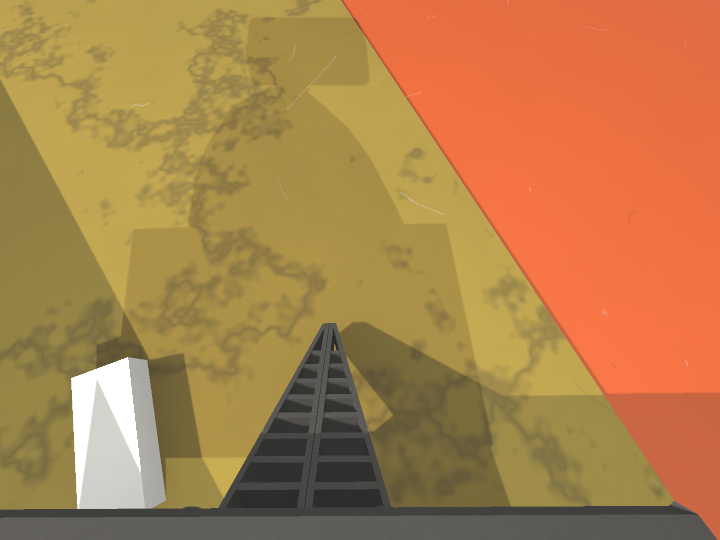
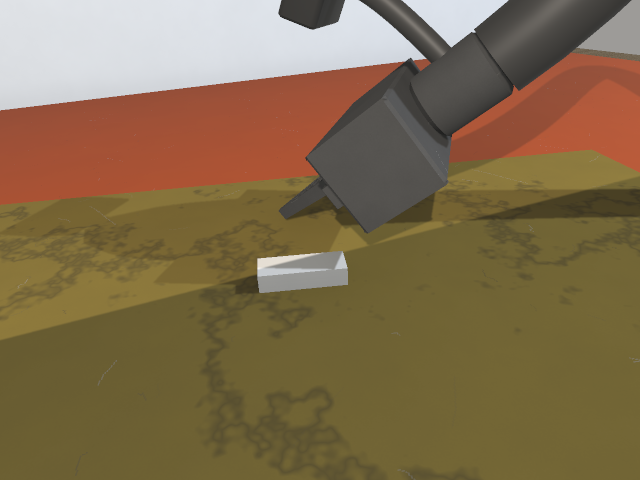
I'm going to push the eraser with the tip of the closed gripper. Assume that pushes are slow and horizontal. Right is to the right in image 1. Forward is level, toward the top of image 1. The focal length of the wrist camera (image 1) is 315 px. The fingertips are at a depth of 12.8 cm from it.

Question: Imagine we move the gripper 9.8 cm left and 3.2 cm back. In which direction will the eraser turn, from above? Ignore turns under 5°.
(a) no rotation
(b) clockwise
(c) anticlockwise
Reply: c
